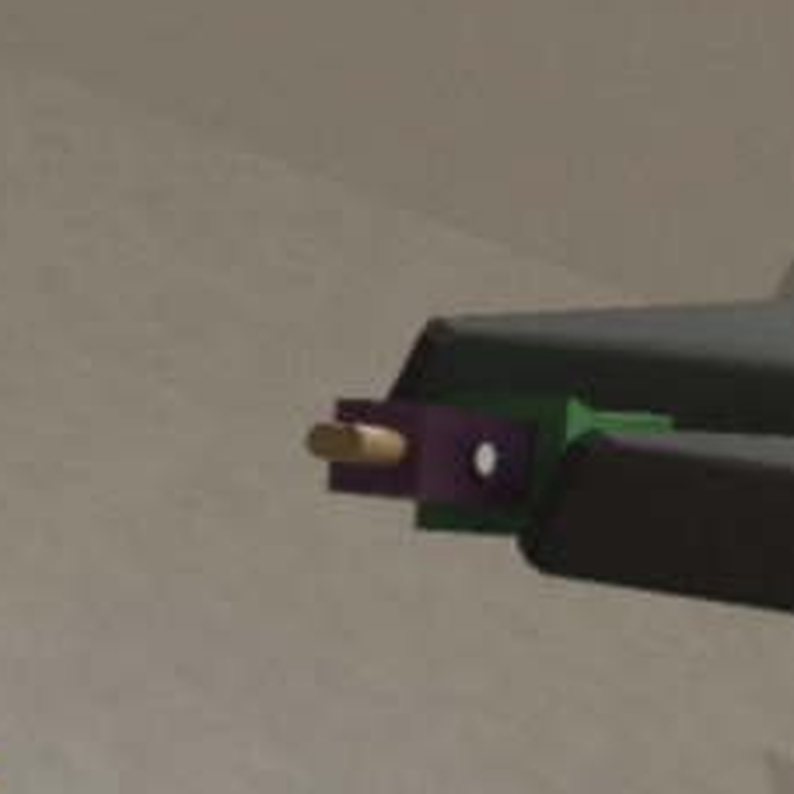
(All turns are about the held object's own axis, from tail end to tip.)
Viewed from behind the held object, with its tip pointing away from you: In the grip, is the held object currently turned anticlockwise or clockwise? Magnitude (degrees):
Clockwise, 27°

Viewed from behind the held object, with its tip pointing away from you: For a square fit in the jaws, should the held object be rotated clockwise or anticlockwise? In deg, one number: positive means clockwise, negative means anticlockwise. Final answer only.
-27

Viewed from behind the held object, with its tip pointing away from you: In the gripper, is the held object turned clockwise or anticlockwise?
Clockwise
